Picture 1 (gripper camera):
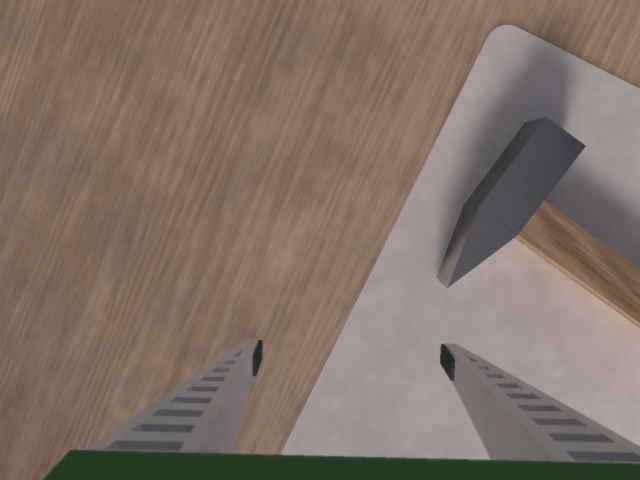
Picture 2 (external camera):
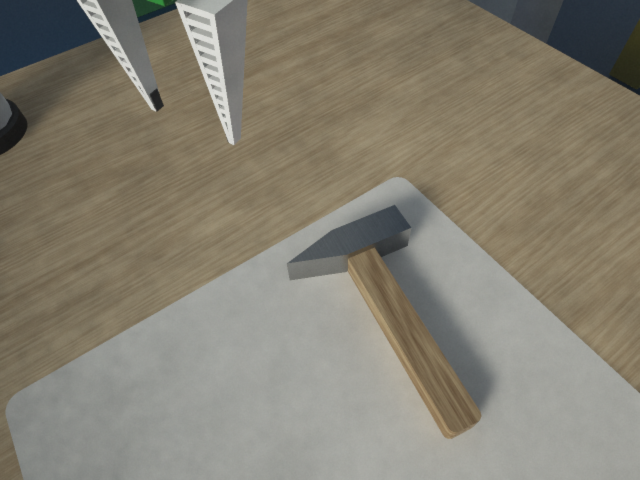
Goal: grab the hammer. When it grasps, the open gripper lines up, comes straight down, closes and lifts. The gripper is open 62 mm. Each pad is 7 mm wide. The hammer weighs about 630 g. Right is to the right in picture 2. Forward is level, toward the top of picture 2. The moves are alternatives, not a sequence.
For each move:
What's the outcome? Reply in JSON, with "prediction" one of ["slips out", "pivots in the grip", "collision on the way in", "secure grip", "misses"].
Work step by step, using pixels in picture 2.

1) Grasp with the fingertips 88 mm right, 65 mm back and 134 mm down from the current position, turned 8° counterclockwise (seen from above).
Open fingertips: [296, 284] and [365, 310]
Their height above the table: 16 mm
Way in: clear.
Between the pads: nothing. They close 8 mm to the side of it.
Answer: {"prediction": "misses"}

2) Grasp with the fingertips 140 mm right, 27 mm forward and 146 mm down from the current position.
Open fingertips: [354, 204] and [412, 229]
Their height above the table: 4 mm
Way in: clear.
The fingers overlap it by 25 mm from their tips.
They meet a corner or a slope.
That's too steep for friction to hold.
Answer: {"prediction": "slips out"}
